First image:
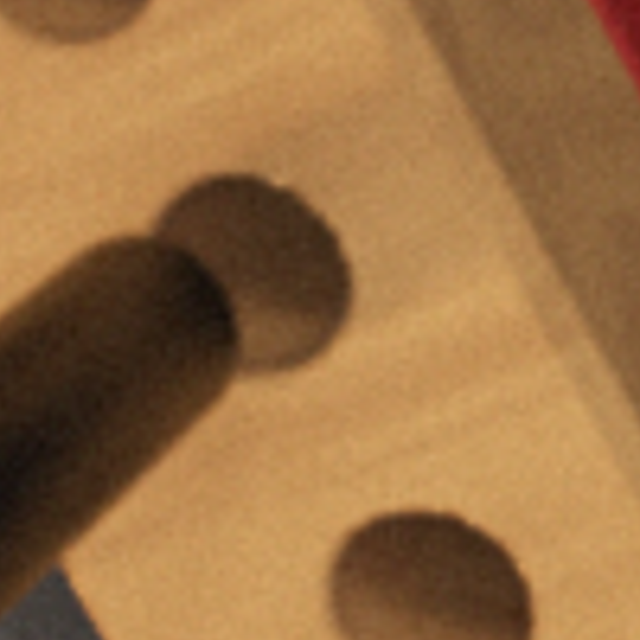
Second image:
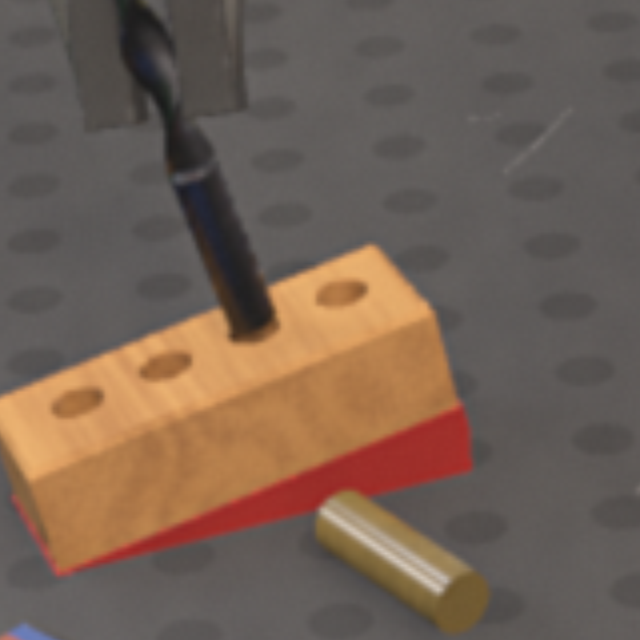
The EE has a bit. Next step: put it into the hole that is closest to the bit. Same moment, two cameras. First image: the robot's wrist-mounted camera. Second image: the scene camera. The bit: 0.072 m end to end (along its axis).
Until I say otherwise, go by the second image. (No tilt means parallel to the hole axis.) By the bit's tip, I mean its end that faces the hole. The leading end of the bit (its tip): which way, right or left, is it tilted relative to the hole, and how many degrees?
Right, 4.5°

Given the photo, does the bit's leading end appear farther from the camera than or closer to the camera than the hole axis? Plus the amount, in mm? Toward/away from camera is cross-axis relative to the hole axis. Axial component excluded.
3.7 mm closer

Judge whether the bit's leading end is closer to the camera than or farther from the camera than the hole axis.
Closer

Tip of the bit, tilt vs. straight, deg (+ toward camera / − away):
1.9°

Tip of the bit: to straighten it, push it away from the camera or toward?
Away
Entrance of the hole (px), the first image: (245, 279)
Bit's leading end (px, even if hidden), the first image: (148, 328)
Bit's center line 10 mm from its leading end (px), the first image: (66, 399)
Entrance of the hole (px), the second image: (253, 328)
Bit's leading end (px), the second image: (254, 324)
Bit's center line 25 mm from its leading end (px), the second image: (205, 200)
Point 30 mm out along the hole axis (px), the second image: (209, 178)
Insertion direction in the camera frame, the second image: [0.26, 0.78, 0.56]
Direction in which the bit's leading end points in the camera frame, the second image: [0.34, 0.78, 0.53]
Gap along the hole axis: 3.0 mm
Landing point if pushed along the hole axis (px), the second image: (258, 338)
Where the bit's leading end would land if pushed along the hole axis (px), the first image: (170, 302)
